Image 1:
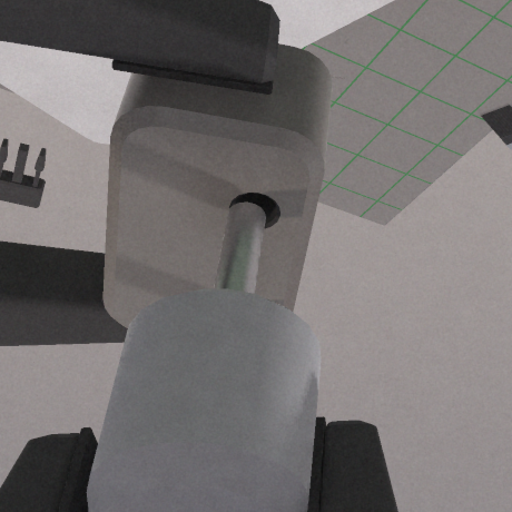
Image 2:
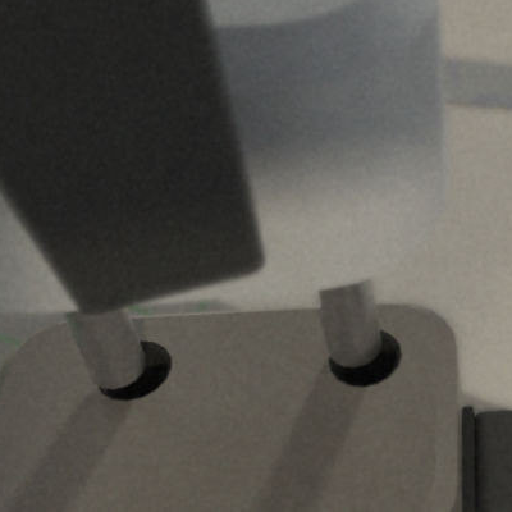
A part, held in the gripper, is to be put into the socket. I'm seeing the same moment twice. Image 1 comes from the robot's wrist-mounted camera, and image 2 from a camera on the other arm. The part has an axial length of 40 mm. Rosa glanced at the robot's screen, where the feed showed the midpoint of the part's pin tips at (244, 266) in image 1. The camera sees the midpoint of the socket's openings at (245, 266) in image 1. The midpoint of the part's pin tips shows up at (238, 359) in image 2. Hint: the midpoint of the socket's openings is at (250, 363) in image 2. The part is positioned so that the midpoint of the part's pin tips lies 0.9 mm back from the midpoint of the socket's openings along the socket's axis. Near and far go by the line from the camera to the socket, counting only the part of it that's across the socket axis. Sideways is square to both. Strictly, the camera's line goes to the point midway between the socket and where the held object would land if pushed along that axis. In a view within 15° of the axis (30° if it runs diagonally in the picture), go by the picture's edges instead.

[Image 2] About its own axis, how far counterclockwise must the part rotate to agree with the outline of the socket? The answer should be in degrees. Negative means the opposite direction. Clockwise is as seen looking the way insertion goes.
-3.9

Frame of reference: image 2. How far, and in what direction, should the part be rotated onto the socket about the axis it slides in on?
3.9 degrees clockwise

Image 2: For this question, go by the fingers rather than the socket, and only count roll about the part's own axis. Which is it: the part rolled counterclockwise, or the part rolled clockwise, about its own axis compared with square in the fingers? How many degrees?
11.6 deg clockwise

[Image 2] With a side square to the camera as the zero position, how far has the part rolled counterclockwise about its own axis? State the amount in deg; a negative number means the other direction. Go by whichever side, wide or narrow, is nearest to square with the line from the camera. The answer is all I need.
-14.7

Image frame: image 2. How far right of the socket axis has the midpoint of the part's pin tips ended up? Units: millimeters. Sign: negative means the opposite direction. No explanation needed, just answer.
-1

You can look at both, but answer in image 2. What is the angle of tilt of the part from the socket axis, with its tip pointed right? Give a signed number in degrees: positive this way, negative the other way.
-2.0

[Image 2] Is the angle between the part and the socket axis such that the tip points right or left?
Left
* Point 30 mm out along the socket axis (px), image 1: (211, 470)
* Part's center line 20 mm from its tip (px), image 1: (222, 399)
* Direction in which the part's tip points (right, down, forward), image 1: [-0.05, -0.70, 0.71]
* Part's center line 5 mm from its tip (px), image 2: (228, 322)
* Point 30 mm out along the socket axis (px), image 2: (163, 91)
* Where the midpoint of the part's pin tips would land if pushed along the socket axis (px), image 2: (240, 365)
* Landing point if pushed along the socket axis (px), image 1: (244, 261)
